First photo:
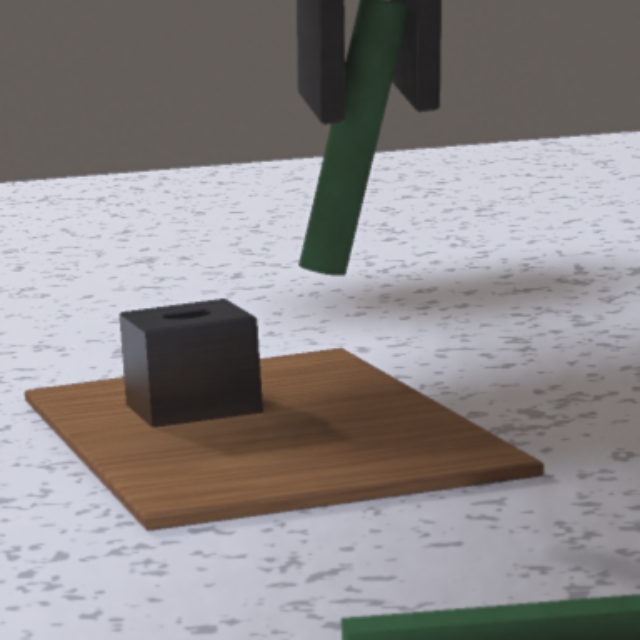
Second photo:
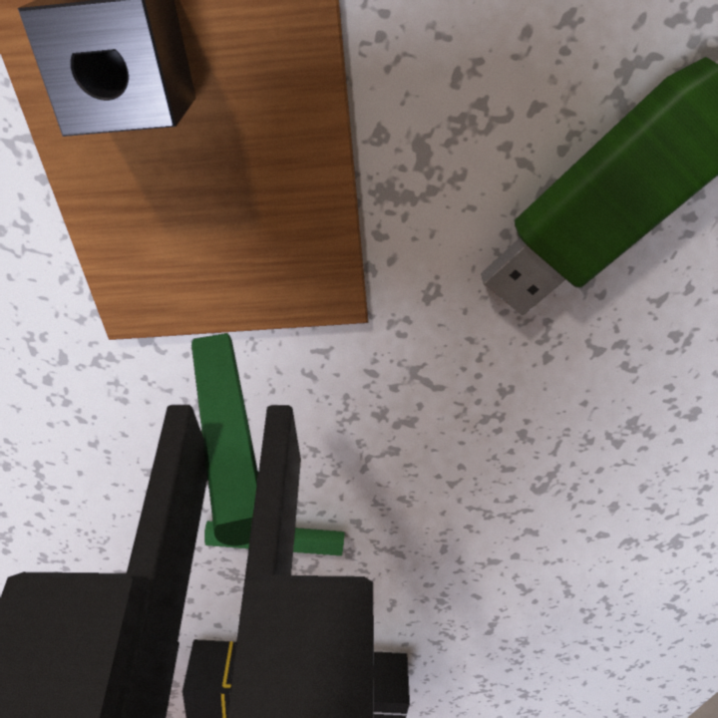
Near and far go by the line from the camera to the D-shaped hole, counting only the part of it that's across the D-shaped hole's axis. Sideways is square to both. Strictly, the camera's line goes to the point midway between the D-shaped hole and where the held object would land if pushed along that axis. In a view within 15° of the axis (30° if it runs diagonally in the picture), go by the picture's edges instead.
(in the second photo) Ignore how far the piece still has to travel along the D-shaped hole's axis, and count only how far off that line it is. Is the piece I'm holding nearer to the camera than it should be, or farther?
It's farther than it should be.

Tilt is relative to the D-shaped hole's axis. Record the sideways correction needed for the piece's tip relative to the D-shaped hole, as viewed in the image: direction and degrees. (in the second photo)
Right, 15°

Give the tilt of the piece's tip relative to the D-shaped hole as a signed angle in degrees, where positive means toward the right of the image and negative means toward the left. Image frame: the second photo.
-15°

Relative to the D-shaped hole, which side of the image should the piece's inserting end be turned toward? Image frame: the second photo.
Right

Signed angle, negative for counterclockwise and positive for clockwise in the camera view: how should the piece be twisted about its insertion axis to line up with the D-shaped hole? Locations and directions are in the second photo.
-4°

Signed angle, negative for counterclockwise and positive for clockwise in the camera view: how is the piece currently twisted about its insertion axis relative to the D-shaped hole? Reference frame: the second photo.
4°

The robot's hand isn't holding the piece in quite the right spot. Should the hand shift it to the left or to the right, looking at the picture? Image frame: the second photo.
It should shift it to the left.
